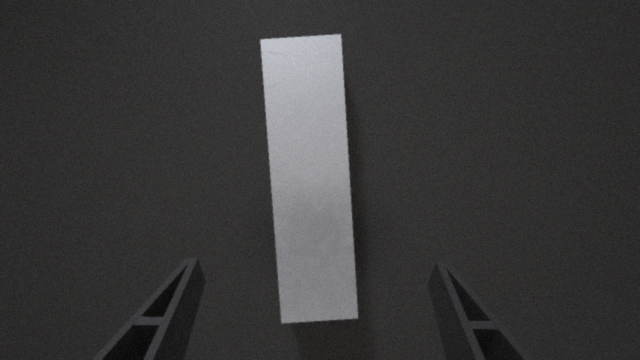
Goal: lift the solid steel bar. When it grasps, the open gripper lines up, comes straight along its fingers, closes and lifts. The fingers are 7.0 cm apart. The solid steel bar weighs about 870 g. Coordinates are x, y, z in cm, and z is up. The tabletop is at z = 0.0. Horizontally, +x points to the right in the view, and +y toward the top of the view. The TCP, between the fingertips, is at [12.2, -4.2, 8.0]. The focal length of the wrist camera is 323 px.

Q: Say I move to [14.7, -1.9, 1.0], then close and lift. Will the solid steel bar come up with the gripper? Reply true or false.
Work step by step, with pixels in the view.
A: Open fingertips: [298, 180] and [433, 182]
Their height above the table: 1.0 cm
Way in: a finger hits the solid steel bar at [292, 212].
Answer: false

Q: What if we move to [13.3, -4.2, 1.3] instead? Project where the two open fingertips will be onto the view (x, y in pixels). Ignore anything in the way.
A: [270, 226] and [407, 228]

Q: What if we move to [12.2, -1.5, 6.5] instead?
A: [216, 177] and [417, 180]

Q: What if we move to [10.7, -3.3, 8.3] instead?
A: [146, 240] and [383, 243]

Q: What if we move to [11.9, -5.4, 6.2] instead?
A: [213, 283] and [405, 286]

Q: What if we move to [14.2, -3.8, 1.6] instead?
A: [287, 219] and [426, 220]

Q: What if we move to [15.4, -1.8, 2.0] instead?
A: [311, 179] and [455, 181]

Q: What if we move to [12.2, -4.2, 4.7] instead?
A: [231, 242] and [403, 245]

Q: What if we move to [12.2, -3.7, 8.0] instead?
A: [201, 253] and [432, 256]
